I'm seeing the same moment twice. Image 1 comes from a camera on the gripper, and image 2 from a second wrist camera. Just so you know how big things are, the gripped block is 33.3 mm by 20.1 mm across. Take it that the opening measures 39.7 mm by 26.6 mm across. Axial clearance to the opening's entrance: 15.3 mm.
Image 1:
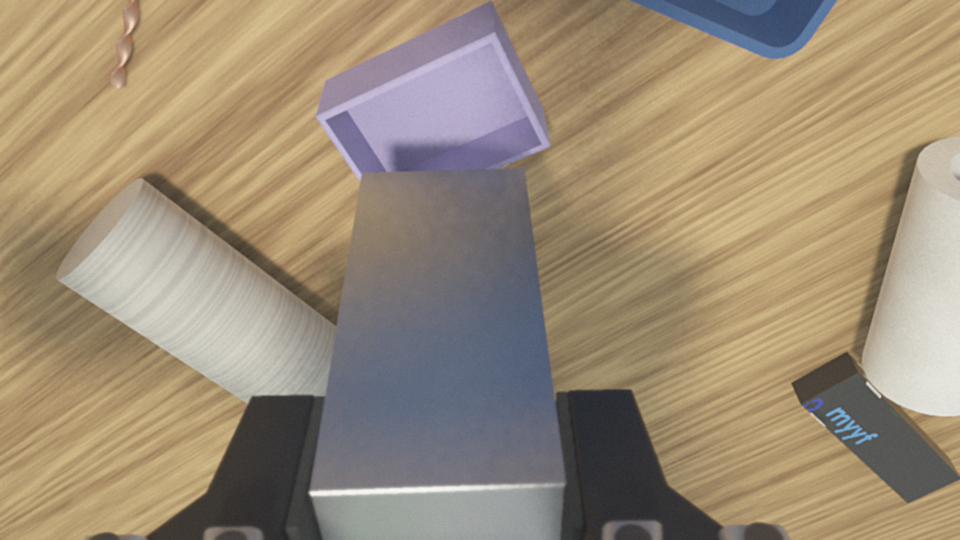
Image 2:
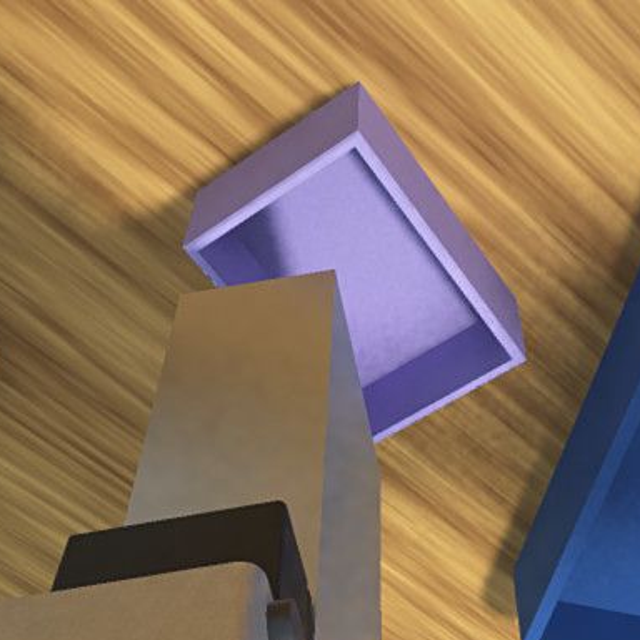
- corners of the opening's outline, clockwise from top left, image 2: (197, 251), (354, 146), (512, 359), (361, 443)
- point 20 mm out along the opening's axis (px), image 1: (433, 181)
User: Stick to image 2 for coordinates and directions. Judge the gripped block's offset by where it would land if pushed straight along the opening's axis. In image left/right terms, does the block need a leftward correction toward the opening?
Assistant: No
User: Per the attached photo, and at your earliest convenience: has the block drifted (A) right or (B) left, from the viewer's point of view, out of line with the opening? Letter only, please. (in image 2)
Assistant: B
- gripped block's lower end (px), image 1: (445, 210)
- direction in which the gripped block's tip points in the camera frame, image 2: [0.04, -0.61, 0.79]
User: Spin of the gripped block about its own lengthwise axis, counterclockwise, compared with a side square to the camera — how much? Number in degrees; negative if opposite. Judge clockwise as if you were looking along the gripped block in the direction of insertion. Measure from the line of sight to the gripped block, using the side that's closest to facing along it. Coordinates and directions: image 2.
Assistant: +17.4
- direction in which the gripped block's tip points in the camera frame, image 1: [-0.03, -0.63, 0.78]
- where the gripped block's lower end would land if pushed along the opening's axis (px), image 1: (446, 171)
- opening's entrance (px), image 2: (358, 306)
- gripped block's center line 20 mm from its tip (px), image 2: (276, 479)
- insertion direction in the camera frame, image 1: [-0.03, -0.63, 0.78]
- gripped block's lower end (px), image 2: (285, 388)
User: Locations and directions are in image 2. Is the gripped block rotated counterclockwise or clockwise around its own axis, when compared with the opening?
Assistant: clockwise
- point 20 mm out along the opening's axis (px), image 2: (356, 384)
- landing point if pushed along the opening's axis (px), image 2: (291, 329)
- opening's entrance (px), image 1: (435, 132)
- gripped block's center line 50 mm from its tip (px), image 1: (443, 382)
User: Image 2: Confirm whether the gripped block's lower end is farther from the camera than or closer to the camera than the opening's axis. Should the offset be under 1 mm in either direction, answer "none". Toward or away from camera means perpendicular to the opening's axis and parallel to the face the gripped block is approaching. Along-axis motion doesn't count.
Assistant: farther
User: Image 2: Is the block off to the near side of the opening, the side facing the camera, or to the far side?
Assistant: far
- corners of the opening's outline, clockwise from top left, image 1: (324, 120), (491, 42), (542, 144), (386, 210)
